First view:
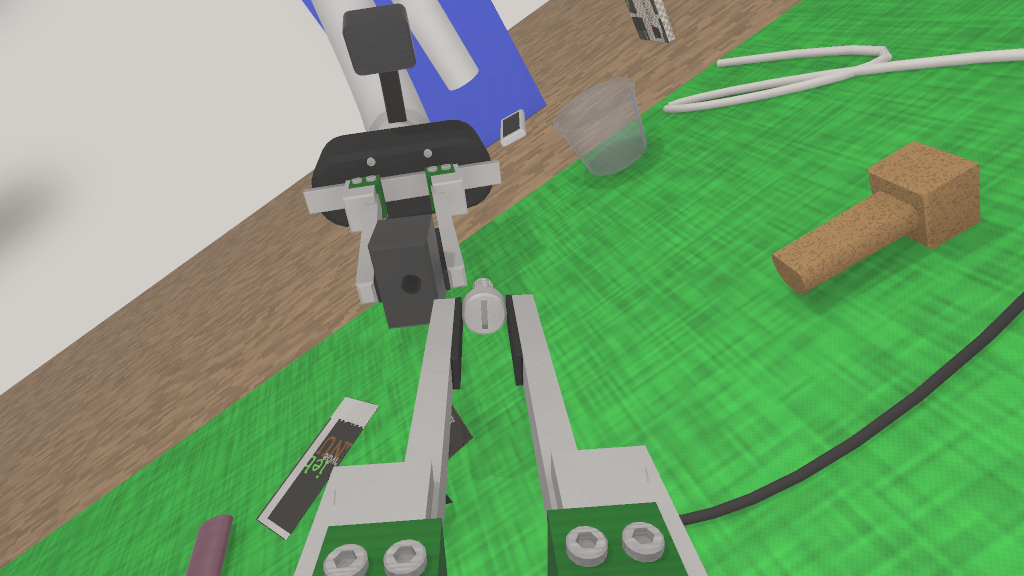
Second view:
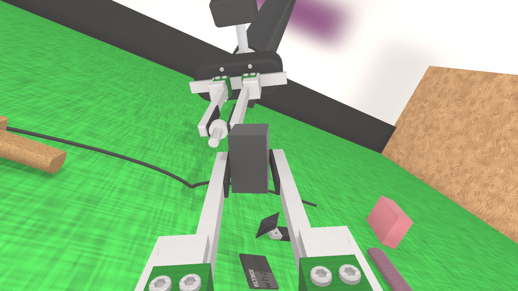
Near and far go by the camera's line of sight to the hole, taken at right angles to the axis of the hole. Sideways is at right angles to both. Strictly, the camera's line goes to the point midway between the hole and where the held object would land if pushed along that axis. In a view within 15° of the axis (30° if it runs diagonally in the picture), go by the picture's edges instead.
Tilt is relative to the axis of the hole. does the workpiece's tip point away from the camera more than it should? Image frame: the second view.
yes
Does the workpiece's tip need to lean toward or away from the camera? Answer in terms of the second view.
It needs to lean toward the camera.
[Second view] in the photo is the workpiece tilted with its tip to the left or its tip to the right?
right
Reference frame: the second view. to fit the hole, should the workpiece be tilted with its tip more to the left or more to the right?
left
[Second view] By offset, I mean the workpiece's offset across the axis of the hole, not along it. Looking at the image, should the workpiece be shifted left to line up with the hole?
No
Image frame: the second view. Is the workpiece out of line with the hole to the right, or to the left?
left
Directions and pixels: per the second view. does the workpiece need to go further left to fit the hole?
no
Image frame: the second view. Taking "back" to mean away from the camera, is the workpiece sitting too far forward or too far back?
too far back
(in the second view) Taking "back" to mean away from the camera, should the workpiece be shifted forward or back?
forward
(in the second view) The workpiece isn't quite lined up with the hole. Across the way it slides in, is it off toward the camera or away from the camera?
away
